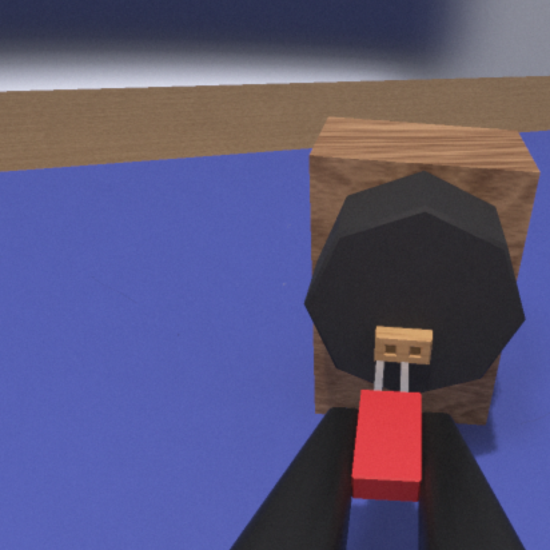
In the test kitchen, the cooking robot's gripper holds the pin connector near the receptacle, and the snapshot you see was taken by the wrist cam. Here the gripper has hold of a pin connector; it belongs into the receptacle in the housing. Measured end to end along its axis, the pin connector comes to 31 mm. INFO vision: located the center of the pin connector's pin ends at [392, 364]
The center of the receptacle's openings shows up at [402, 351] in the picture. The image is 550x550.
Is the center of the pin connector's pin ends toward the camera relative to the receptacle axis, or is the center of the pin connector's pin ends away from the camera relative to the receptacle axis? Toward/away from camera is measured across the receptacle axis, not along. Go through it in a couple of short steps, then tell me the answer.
Tip at [392, 364], receptacle at [402, 351]
Gap along the axis ≈ 1.2 mm
Pushed straight in, it lands at [392, 360]
Its miss has a component of 10.0 px away from the camera
Scale that way ≈ 3.91 px/mm
Offset = 10.0 / 3.91 = 2.6 mm
So: Away

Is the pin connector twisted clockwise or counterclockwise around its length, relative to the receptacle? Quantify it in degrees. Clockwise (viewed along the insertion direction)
Counterclockwise, 1°

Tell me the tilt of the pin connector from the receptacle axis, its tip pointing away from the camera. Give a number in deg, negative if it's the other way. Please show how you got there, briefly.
Tip at [392, 364]
30 mm back along its center line: [386, 485]
If it were straight, that would be at [386, 475]
The difference has a component of 10.0 px away from the camera
At about 4.13 px/mm, that's 10.0 / 4.13 = 2.4 mm
Its tail end leans asin(2.4 / 30) = 5° that way, so its tip points toward the camera
So: -5

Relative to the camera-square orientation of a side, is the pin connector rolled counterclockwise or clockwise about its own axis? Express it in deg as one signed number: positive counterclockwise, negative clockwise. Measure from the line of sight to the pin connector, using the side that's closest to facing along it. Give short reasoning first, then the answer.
Across its tip, its midline runs from [376, 363] to [408, 365]
Square to the camera, that would run from [376, 363] to [408, 365]
So it's rolled about 0°
So: 0

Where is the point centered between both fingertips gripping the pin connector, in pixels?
[389, 418]

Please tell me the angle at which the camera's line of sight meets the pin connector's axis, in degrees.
42°

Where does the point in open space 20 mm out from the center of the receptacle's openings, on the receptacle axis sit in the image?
[400, 417]

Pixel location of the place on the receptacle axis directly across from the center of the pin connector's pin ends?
[402, 354]
